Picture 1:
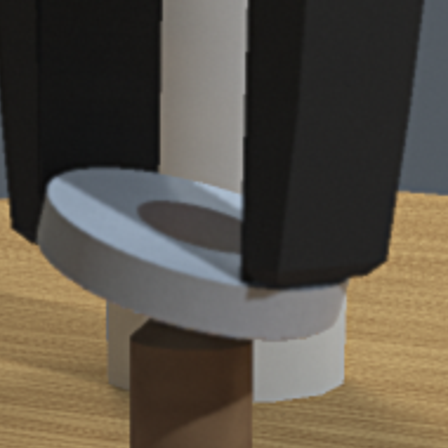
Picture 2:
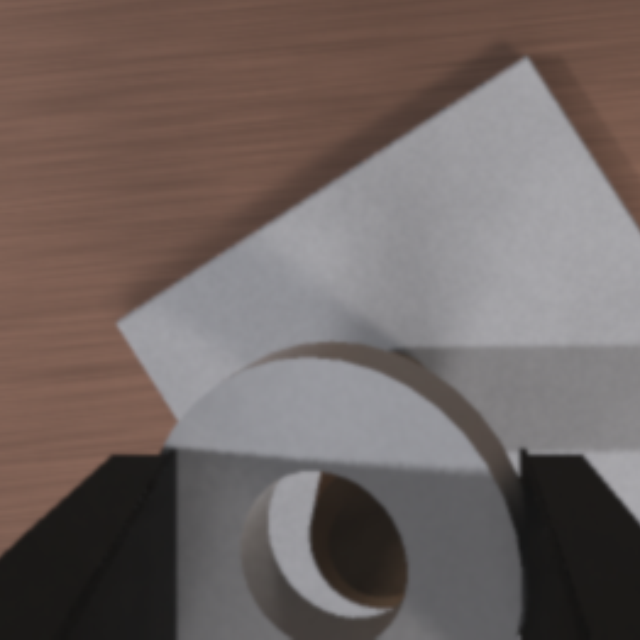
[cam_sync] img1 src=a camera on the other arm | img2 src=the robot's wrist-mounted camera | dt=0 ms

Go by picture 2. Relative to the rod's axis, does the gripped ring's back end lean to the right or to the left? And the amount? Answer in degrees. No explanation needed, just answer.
17° left
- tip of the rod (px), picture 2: [382, 543]
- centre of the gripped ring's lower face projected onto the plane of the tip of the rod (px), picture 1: [190, 328]
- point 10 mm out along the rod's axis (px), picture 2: [380, 591]
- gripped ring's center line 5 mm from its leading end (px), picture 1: [202, 233]
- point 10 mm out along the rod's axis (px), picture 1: [193, 234]
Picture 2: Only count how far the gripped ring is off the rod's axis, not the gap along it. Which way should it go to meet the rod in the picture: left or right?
Right
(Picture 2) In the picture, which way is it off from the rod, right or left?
left
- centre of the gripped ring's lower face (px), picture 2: [346, 532]
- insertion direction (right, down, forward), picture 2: [-0.01, 0.03, 1.00]
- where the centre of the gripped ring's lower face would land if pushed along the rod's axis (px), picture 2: [349, 506]
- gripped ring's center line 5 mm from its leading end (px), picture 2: [325, 556]
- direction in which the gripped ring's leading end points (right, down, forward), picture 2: [0.29, 0.00, 0.96]
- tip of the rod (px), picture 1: [192, 321]
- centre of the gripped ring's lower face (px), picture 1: [191, 275]
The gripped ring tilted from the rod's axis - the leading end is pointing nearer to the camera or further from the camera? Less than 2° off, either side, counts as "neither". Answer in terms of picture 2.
nearer
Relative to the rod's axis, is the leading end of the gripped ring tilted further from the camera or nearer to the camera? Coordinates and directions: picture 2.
nearer
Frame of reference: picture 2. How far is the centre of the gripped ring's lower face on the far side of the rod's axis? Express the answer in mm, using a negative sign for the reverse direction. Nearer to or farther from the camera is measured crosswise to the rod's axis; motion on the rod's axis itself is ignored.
-3.1
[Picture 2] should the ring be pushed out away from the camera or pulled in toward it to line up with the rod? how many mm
pushed out away from the camera, 3.1 mm
